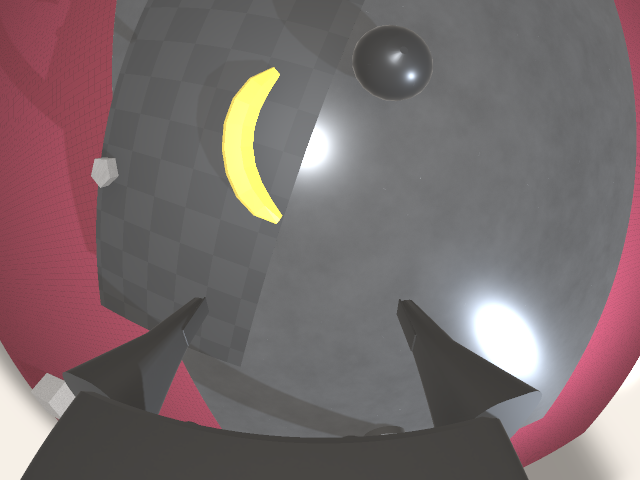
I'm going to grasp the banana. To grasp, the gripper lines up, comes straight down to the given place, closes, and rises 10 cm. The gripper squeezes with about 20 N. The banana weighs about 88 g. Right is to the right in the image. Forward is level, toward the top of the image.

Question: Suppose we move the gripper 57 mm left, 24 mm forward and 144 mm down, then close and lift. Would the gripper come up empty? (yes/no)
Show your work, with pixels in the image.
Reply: Open fingertips: (208, 202) and (302, 199)
Their height above the table: 25 mm
Way in: clear.
The fingers overlap it by 2 mm from their tips.
They meet a corner or a slope.
That's too steep for friction to hold.
Answer: yes

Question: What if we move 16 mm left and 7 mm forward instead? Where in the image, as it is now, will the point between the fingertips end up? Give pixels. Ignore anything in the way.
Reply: (266, 295)

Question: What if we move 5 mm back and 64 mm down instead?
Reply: (307, 263)

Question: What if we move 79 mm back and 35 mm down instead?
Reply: (307, 366)

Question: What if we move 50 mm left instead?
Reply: (205, 303)
